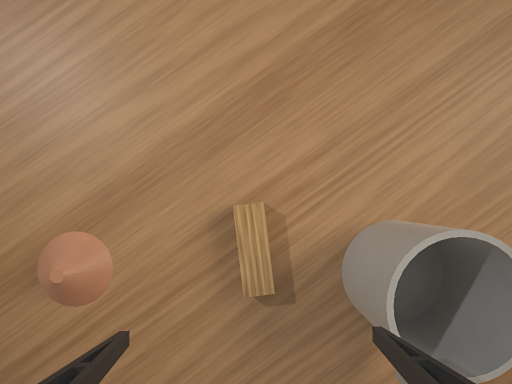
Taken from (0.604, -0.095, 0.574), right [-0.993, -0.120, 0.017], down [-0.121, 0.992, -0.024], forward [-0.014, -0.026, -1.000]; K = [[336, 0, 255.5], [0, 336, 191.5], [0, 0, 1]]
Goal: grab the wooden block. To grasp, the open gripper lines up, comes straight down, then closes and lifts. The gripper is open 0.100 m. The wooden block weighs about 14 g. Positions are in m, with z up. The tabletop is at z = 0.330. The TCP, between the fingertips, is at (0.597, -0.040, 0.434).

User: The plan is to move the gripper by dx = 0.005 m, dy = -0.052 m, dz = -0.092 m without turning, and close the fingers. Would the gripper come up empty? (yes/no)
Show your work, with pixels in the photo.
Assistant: Open fingertips: (180, 205) and (325, 204)
Their height above the table: 0.013 m
Way in: clear.
The fingers overlap it by 0.005 m from their tips.
Width at the pads: 0.020 m
Once gripped, the pads press on it head-on.
Weight: about 14 g
Center of mass: (253, 247), 0.030 m horizontally from the middle of where it's gripped
The pads can hold that.
Answer: no
